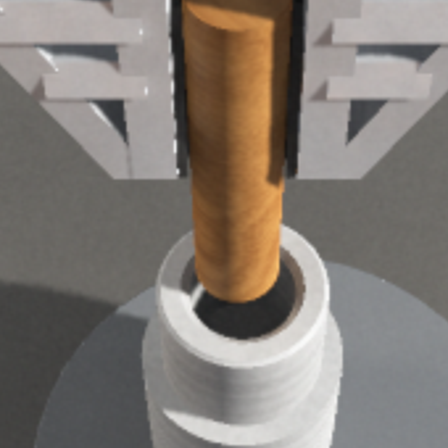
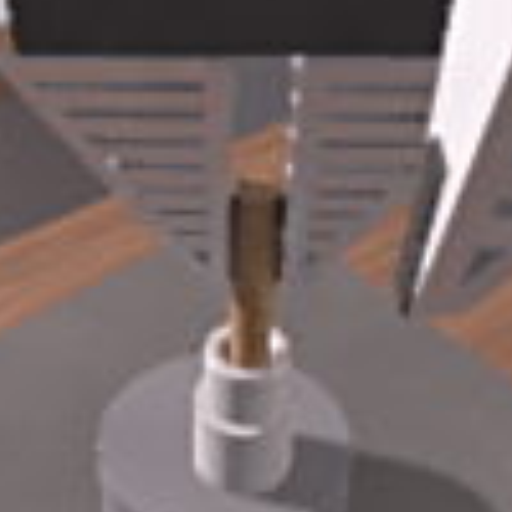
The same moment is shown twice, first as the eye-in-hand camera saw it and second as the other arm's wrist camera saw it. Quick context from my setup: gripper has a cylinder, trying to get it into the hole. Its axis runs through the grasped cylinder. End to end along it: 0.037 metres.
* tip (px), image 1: (237, 265)
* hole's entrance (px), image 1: (242, 287)
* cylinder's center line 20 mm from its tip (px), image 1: (237, 136)
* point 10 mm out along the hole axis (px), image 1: (243, 228)
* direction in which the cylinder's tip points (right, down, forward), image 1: [0.00, 0.48, 0.88]
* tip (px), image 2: (249, 356)
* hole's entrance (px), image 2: (247, 348)
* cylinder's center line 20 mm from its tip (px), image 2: (254, 271)
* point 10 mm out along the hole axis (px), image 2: (249, 307)
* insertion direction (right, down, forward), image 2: [0.05, 0.69, 0.72]
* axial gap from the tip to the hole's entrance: 0.2 mm
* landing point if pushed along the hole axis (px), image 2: (249, 357)
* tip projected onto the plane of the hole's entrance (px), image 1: (237, 266)
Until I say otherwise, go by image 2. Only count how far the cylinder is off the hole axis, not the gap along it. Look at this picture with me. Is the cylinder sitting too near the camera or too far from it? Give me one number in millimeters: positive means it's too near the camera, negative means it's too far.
+2.2 mm
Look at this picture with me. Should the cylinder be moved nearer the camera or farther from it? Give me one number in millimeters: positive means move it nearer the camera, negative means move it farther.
-2.2 mm
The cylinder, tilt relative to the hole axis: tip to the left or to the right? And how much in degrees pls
0°
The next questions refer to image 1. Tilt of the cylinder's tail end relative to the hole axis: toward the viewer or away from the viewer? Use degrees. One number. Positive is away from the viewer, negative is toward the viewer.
0
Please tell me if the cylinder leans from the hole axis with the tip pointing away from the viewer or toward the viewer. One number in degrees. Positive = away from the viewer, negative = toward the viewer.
0
